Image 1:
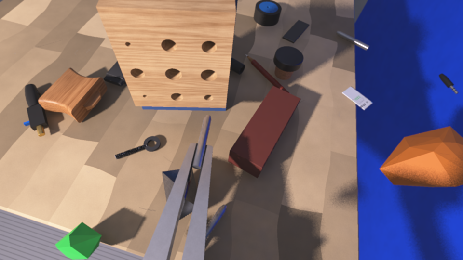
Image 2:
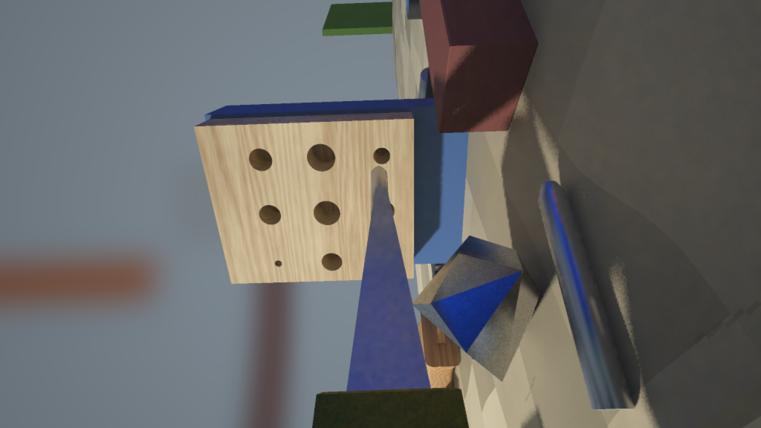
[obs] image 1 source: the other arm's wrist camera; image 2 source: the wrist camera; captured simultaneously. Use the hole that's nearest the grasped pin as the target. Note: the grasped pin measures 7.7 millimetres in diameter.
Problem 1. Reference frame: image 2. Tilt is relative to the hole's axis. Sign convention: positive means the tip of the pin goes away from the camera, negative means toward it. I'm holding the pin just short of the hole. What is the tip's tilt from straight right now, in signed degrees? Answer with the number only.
-9.9
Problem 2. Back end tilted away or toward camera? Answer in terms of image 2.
away
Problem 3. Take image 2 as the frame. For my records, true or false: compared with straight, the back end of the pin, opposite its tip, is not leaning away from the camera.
False
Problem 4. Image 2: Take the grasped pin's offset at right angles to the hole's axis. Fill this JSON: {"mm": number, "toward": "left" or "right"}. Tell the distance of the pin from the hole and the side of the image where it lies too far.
{"mm": 2, "toward": "left"}
